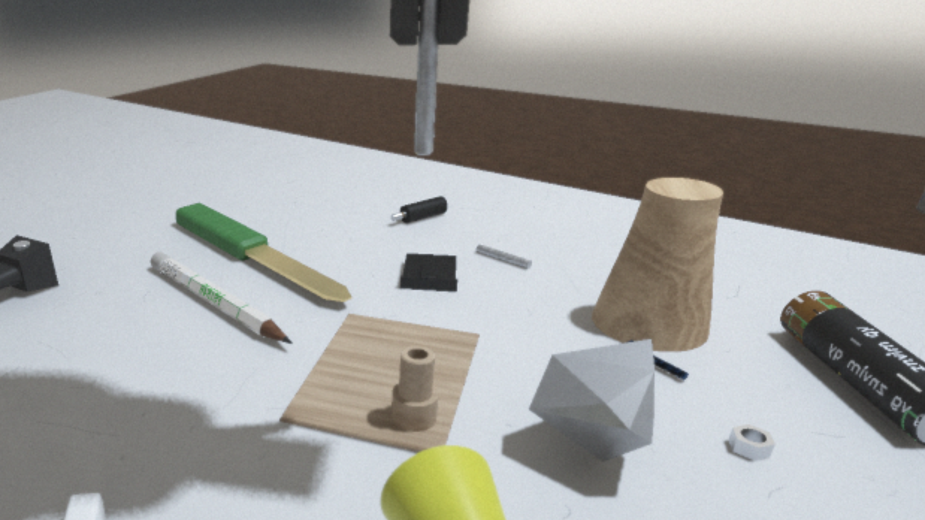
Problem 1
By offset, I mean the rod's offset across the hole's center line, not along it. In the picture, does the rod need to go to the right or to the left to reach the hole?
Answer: It needs to go to the right.
